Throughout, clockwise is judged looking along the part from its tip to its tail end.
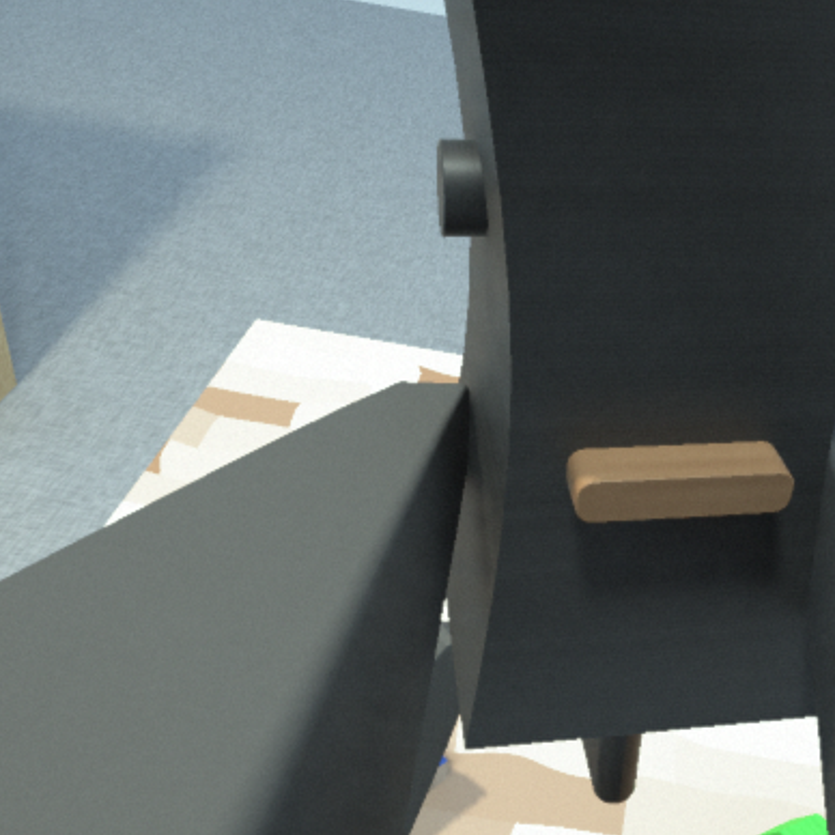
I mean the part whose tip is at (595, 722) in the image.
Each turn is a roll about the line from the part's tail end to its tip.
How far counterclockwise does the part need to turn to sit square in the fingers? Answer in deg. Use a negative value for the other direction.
13.9
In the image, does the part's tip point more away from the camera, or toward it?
away
